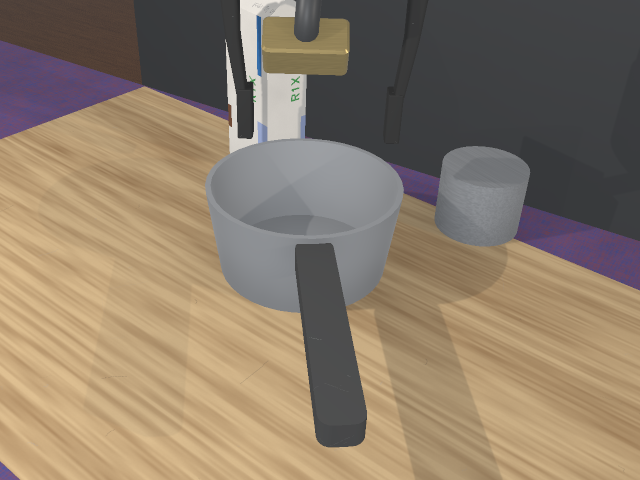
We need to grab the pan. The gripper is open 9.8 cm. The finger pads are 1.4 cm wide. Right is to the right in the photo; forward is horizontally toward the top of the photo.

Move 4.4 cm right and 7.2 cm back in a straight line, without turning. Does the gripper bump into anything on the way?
Yes
